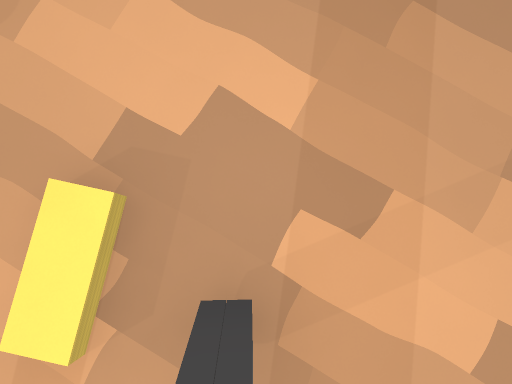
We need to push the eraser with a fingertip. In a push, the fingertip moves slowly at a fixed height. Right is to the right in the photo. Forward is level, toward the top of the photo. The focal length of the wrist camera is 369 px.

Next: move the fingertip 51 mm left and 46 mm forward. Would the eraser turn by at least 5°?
Yes.

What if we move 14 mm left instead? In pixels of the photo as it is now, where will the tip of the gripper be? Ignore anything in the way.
[189, 325]
